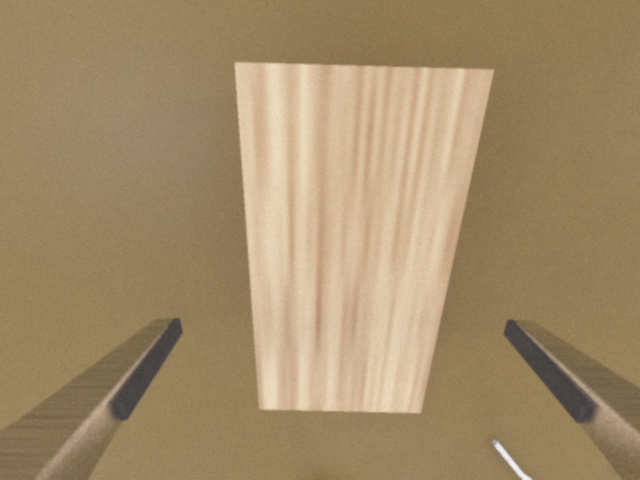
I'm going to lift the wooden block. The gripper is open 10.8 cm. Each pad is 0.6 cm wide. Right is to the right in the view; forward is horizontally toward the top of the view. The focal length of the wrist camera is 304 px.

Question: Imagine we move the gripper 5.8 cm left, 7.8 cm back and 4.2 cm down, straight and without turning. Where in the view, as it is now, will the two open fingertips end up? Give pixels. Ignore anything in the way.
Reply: (135, 389) and (327, 390)

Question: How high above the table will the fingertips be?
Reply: 1.6 cm

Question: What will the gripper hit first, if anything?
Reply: The wooden block
